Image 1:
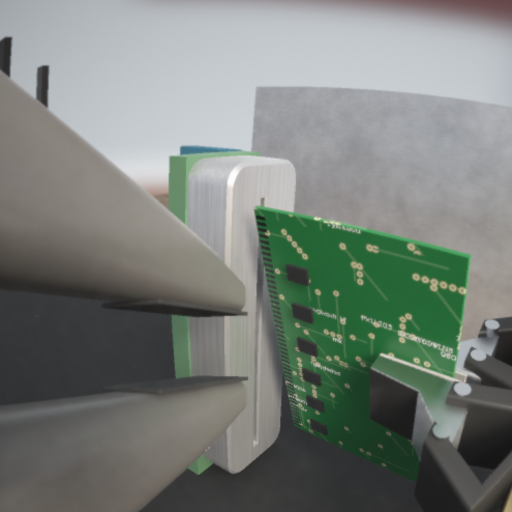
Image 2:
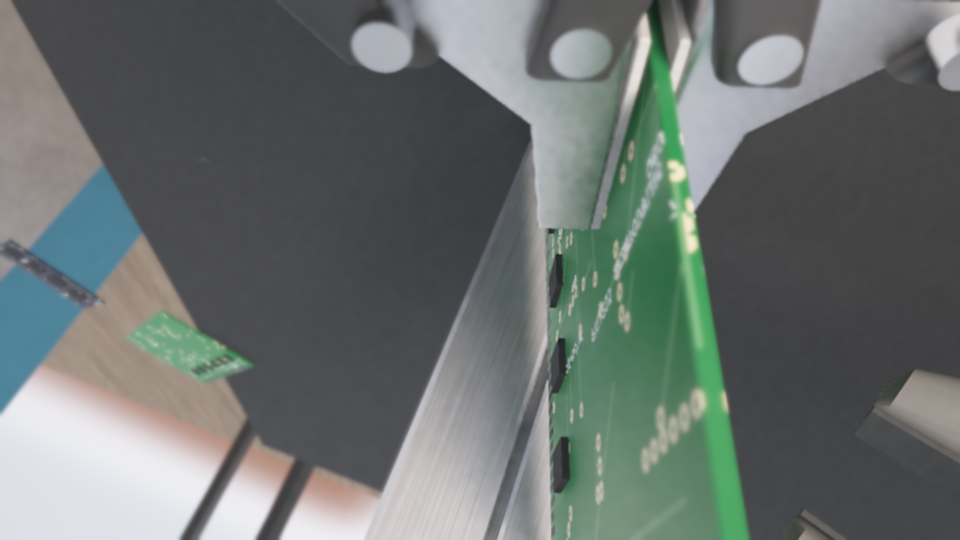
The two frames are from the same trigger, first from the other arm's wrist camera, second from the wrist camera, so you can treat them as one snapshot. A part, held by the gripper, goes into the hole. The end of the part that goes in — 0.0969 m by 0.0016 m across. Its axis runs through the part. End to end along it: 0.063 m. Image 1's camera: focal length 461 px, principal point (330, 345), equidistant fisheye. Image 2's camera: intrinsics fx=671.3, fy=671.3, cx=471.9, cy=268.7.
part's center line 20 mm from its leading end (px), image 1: (326, 354)
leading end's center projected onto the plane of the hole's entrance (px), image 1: (260, 329)
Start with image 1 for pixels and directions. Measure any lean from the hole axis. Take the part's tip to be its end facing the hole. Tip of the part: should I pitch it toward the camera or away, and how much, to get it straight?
Toward, 2°
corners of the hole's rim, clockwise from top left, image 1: (261, 205), (265, 204), (257, 438), (254, 441)
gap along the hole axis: 8 mm
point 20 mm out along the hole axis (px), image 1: (305, 354)
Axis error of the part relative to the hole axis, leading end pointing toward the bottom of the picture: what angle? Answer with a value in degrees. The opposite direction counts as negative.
-1
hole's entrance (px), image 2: (557, 327)
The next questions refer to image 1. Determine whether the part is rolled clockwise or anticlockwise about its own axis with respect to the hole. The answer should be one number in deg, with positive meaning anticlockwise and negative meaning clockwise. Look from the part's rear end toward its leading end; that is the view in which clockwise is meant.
17
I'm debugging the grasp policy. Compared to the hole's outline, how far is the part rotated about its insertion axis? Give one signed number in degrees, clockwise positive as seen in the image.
-17°
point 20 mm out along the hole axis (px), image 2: (572, 266)
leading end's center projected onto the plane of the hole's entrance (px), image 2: (546, 335)
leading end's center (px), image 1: (277, 335)
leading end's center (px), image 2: (551, 314)
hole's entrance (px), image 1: (258, 336)
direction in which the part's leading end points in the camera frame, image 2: [-0.04, 0.53, 0.85]
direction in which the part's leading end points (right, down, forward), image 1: [-0.84, -0.31, 0.44]
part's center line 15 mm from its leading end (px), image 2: (565, 268)
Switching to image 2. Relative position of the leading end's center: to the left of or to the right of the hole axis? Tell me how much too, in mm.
2 mm left
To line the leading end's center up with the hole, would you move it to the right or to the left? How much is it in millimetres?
2 mm right
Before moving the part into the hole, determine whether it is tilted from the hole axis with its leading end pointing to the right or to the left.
left
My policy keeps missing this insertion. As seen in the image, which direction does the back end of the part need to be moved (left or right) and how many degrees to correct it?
Left, 2 degrees
